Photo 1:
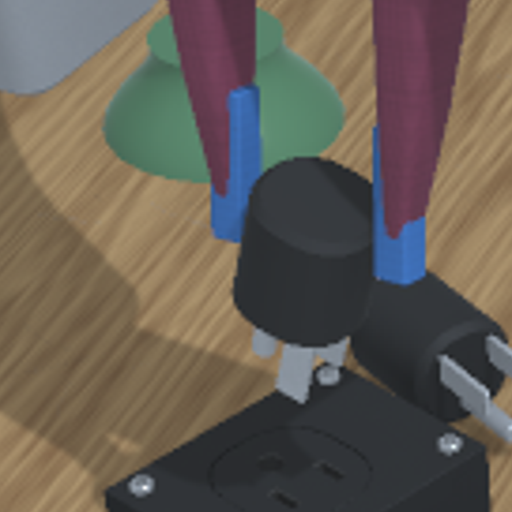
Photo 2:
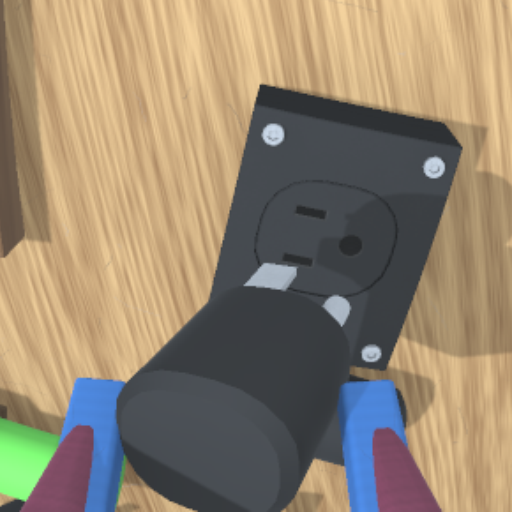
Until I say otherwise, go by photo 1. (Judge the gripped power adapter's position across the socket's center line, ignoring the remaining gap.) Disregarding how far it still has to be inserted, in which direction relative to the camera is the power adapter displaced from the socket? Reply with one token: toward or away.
toward
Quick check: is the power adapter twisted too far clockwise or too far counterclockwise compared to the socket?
counterclockwise
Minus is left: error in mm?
1.7 mm
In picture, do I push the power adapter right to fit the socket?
No
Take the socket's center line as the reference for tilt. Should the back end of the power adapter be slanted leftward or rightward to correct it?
It should be slanted leftward.
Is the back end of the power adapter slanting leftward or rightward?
It slants rightward.
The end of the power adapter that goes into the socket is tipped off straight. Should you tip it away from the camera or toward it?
toward
